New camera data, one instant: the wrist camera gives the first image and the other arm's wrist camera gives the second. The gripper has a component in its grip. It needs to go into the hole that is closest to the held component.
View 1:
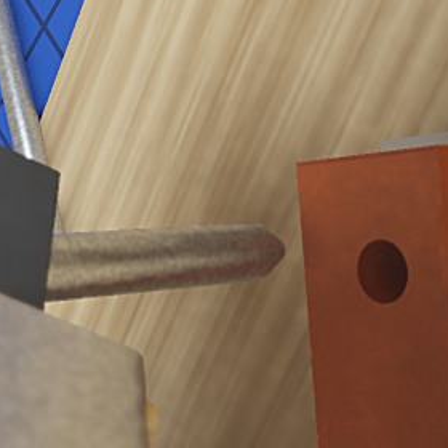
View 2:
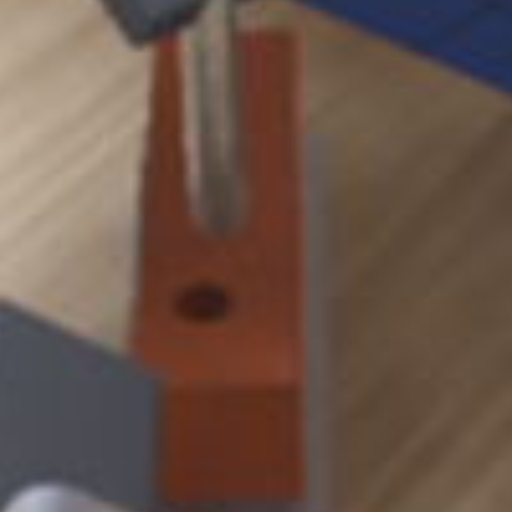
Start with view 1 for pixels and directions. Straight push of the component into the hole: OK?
No. Shift the component 3.8 mm down in the image and 2.8 mm towards the camera. Then guide it straight in.
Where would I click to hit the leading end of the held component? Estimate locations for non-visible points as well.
[277, 249]
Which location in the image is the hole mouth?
[382, 271]
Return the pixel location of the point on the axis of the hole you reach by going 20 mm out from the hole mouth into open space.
[275, 283]
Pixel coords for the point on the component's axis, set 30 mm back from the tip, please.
[77, 265]
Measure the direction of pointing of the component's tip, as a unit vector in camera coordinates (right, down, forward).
[0.72, 0.06, 0.69]
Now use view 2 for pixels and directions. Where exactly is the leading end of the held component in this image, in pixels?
[219, 237]
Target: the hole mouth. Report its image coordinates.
[203, 302]
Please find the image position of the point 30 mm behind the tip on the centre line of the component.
[209, 57]
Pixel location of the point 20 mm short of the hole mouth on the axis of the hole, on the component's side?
[196, 196]
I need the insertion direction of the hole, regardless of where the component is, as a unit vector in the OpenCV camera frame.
[0.01, 0.69, 0.73]
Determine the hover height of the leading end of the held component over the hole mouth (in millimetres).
16.1 mm
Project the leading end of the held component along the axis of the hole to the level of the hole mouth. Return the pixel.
[223, 321]
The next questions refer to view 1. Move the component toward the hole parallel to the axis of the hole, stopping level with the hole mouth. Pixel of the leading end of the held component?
[361, 243]
